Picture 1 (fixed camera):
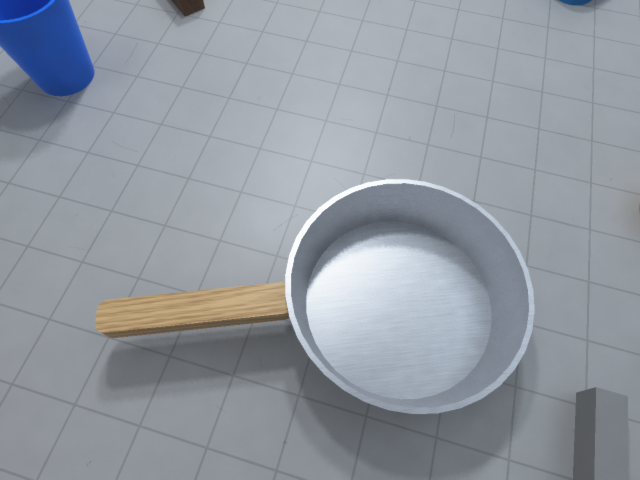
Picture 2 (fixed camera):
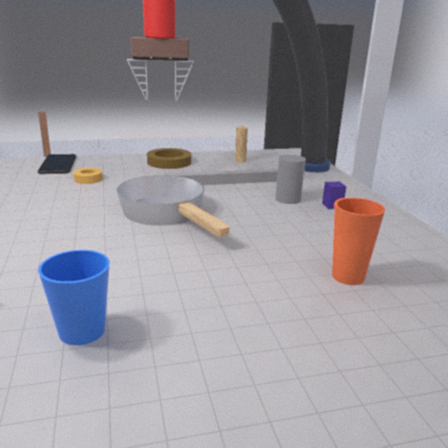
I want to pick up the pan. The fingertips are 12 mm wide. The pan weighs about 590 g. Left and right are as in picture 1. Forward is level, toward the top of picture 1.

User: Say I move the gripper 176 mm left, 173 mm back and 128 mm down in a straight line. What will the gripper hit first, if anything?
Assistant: Nothing
